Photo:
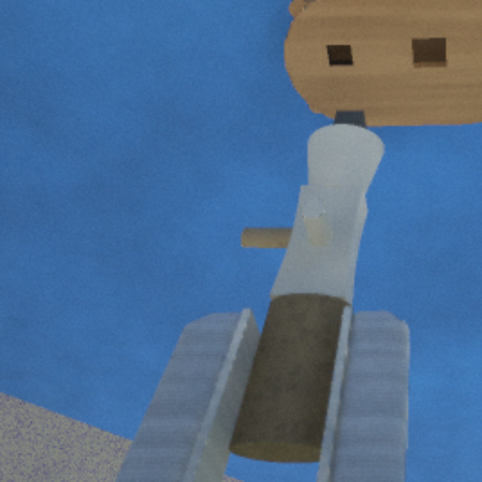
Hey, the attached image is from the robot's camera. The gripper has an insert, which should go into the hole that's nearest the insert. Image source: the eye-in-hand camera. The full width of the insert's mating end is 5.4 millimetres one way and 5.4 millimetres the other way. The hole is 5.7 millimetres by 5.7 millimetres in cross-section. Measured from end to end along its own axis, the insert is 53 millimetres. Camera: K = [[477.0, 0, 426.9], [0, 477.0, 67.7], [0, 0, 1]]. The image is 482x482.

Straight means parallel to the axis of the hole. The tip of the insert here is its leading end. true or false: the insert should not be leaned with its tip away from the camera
false
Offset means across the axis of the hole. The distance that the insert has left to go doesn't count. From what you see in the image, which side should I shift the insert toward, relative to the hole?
The left
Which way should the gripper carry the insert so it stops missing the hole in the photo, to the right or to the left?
It should carry it to the left.
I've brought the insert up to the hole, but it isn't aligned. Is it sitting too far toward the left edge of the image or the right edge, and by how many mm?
The right edge, 6.1 mm
